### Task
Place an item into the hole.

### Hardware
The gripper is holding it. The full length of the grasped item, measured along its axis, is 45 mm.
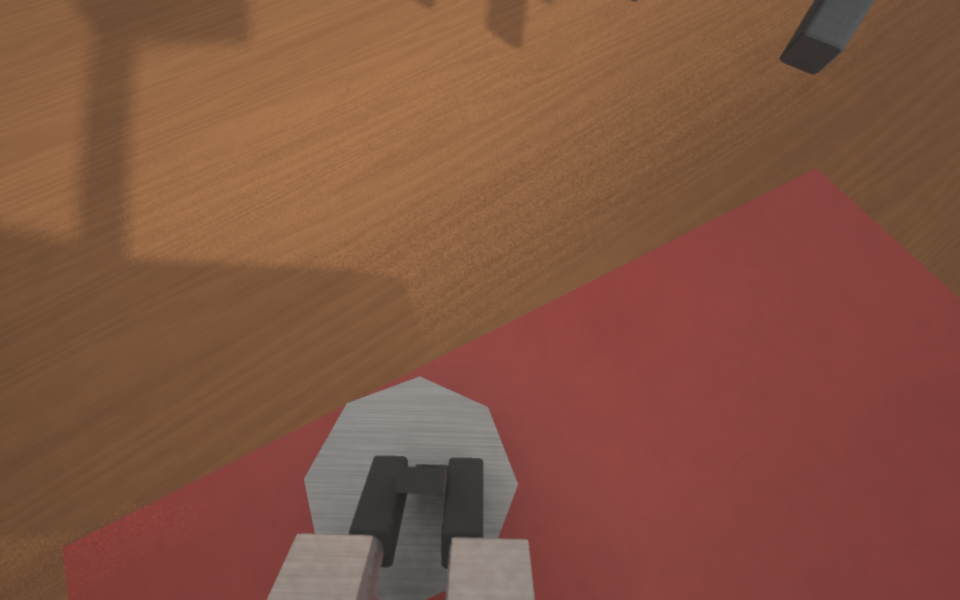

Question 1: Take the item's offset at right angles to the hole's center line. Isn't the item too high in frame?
No
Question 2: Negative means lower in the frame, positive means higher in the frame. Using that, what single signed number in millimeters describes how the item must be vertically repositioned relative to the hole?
+2.8 mm
